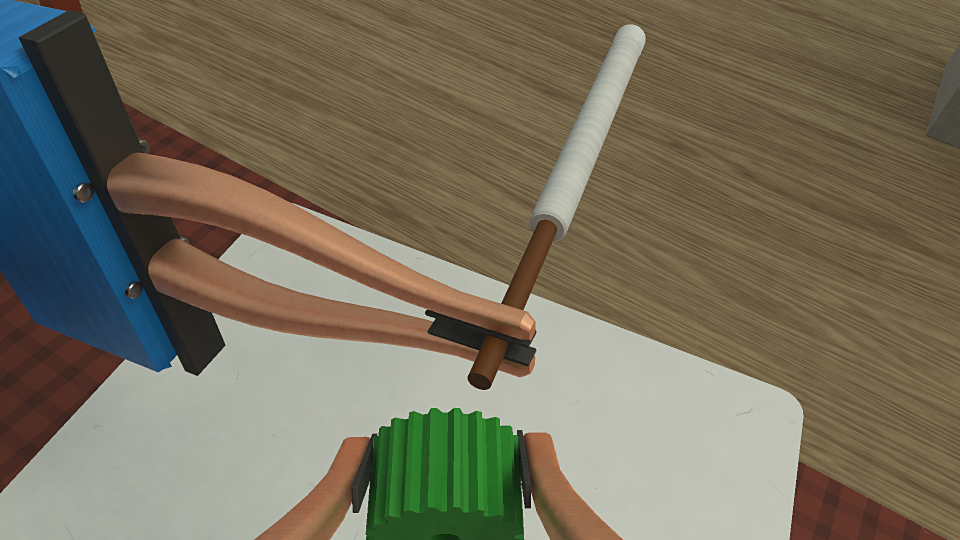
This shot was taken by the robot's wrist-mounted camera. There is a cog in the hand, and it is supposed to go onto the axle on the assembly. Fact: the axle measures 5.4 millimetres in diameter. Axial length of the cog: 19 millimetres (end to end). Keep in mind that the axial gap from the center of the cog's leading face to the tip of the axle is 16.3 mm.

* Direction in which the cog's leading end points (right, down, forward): [-0.02, -0.76, 0.65]
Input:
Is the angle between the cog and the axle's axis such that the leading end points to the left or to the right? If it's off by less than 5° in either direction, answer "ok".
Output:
Left
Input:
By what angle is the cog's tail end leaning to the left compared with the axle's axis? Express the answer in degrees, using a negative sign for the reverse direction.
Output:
-21.1
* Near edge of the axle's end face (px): (482, 374)
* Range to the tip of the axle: 16.0 cm
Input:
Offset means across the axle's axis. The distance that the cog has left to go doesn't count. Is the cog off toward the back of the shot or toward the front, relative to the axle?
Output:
Toward the back
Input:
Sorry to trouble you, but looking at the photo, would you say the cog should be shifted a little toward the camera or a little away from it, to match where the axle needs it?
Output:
toward
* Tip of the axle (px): (479, 381)
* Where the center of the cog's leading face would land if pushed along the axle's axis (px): (474, 381)
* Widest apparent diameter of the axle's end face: 25 px
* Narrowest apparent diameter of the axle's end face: 14 px
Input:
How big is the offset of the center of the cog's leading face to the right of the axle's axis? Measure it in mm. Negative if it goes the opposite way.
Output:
-0.9
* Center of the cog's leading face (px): (446, 444)
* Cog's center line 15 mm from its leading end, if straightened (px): (416, 511)
